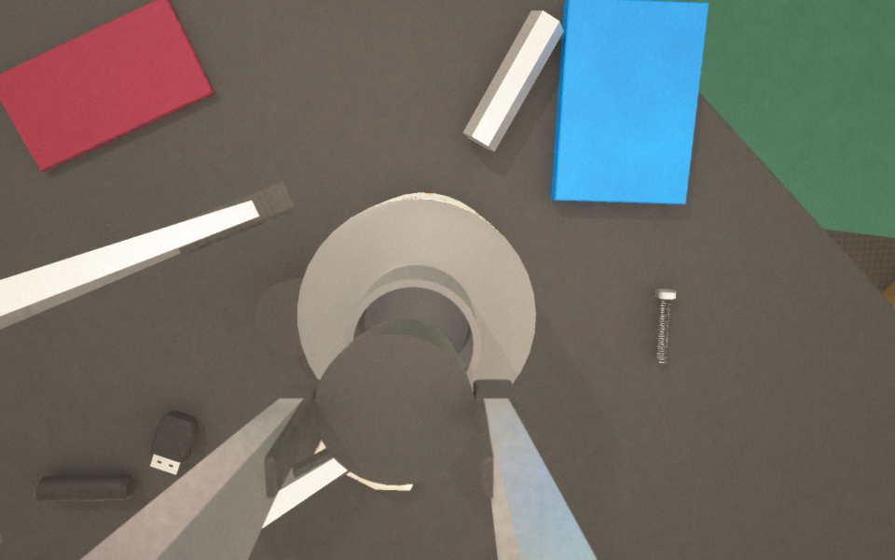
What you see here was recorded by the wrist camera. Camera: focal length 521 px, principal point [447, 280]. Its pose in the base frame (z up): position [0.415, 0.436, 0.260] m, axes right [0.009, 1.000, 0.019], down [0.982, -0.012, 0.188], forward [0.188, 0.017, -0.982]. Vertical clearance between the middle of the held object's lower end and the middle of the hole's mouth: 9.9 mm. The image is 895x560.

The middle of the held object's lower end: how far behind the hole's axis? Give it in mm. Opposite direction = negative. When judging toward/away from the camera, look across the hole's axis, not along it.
4.7
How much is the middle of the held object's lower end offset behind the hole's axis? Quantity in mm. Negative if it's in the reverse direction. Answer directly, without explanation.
4.7
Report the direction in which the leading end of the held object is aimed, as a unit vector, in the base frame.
[0.00, 0.02, -1.00]
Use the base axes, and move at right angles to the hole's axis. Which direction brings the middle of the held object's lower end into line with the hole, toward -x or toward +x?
-x
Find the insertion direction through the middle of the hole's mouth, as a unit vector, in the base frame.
[0.00, 0.00, -1.00]
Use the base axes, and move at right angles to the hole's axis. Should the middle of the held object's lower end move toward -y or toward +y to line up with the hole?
+y
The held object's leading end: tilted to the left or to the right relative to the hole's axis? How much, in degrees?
Right, 1°
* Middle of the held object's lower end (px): [403, 373]
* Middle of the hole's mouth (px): [413, 345]
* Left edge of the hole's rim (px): [353, 336]
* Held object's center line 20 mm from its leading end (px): [396, 405]
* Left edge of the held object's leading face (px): [347, 364]
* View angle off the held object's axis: 21°
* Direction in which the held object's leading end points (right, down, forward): [0.00, -0.19, 0.98]
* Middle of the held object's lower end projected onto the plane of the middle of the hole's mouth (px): [405, 360]
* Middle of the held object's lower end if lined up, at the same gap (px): [411, 357]
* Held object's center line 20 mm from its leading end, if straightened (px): [398, 405]
